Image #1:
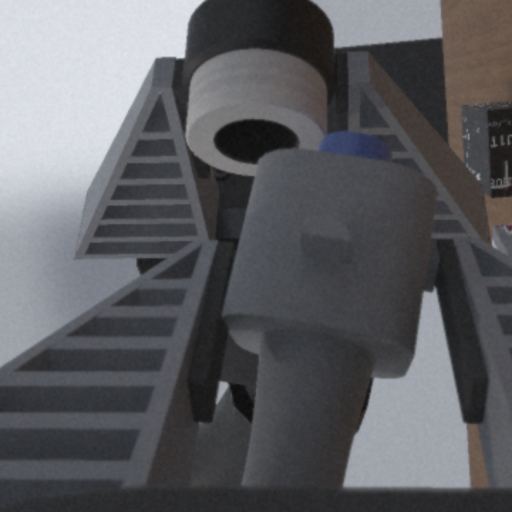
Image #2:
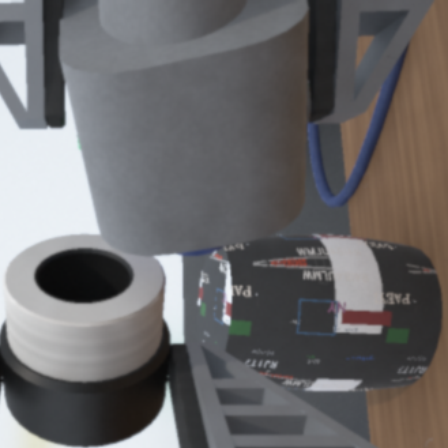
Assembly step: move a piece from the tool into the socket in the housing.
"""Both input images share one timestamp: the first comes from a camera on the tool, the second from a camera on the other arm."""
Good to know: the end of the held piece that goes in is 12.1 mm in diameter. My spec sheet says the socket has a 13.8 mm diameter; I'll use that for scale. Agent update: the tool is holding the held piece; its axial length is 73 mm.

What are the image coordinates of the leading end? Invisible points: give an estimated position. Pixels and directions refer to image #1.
[356, 148]
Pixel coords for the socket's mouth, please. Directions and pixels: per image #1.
[256, 142]
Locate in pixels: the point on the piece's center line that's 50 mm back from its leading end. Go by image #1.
[296, 466]
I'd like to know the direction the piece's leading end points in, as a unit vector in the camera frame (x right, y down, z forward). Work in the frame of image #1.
[0.20, -0.92, 0.35]
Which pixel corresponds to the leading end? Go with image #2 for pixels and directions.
[196, 232]
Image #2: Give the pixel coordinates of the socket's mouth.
[83, 274]
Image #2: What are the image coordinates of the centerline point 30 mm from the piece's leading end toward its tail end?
[174, 32]
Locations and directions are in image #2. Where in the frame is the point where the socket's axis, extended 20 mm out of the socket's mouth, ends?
[82, 147]
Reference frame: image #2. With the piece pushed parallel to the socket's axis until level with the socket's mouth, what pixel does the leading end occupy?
[193, 256]
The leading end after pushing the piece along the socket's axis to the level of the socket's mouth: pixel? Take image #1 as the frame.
[355, 126]
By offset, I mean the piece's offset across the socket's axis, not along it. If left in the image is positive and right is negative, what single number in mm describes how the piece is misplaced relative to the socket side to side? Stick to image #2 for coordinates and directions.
-16.4 mm
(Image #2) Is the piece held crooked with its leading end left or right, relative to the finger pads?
Right
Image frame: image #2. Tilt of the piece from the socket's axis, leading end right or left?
Right
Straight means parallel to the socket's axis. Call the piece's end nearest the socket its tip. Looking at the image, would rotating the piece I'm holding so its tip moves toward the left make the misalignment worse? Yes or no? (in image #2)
No
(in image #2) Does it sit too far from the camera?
Yes.
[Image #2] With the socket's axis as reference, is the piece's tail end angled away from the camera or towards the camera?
Towards
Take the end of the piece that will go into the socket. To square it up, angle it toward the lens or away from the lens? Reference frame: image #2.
Toward the lens
